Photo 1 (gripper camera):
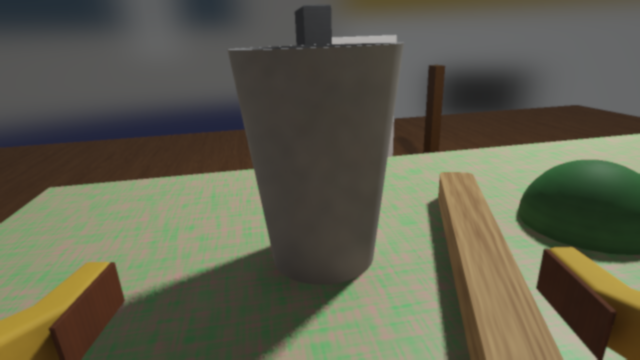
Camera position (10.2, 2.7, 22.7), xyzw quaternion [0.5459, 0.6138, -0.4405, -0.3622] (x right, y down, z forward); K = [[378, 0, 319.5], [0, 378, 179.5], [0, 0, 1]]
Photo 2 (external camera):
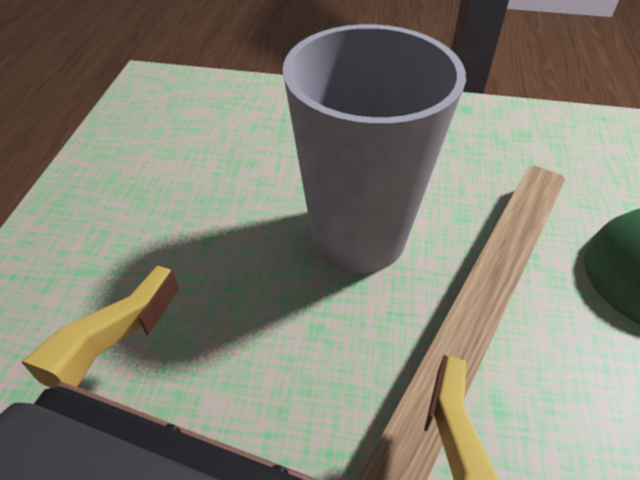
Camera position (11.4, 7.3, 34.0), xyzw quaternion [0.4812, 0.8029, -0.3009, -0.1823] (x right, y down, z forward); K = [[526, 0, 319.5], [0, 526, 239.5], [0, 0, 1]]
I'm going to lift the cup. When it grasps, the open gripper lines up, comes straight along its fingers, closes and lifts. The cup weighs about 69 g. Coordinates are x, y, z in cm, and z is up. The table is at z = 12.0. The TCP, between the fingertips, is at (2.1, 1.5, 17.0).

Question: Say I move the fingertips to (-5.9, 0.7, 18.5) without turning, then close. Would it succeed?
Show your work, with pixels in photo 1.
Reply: Open fingertips: (210, 143) and (453, 134)
Their height above the table: 6.5 cm
Way in: clear.
The fingers overlap it by 2.3 cm from their tips.
Width at the pads: 6.1 cm
Once gripped, the pads press on it about 20° from head-on.
Weight: about 69 g
Center of mass: (320, 164)
The pads can hold that.
Answer: Yes

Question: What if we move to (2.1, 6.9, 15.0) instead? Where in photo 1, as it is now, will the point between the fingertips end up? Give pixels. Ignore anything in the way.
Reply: (542, 351)

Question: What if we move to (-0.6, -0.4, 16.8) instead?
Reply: (279, 230)
